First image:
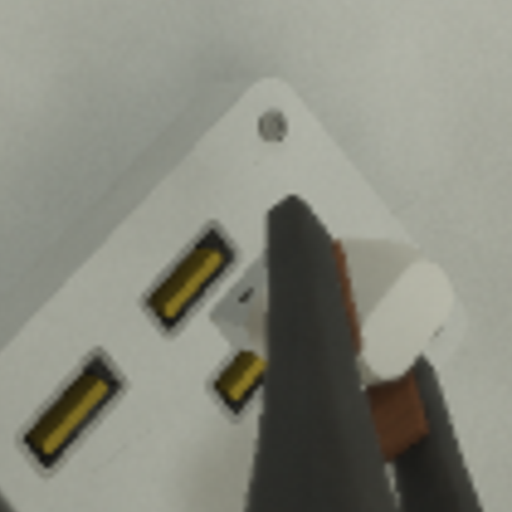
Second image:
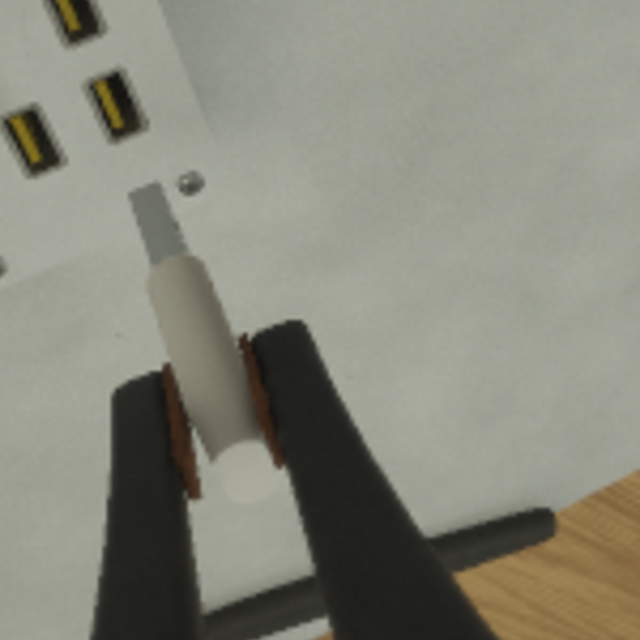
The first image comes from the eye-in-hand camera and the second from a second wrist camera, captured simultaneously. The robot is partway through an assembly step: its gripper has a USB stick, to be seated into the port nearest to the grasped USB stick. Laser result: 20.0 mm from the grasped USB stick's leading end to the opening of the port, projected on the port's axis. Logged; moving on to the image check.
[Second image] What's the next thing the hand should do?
It's lined up and straight, so guide it straight in.
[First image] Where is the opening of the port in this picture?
(191, 278)
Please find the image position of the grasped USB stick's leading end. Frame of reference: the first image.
(254, 289)
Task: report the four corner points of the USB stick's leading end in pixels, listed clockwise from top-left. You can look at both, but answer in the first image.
(276, 233), (301, 264), (231, 347), (206, 315)
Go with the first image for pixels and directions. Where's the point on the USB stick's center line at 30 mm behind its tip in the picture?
(380, 313)
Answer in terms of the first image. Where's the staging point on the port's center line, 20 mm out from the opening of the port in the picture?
(255, 290)
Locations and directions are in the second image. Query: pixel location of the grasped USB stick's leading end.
(155, 214)
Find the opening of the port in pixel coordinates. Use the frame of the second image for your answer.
(116, 106)
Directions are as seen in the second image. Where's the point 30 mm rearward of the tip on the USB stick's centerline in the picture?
(231, 427)
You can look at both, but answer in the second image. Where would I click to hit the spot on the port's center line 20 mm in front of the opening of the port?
(154, 214)
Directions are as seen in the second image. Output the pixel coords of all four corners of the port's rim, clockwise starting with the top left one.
(87, 84), (119, 70), (144, 127), (113, 140)
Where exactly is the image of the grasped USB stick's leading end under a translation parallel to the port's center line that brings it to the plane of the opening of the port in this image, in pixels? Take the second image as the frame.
(117, 106)
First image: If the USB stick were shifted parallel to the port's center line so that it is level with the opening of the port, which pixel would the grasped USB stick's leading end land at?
(190, 277)
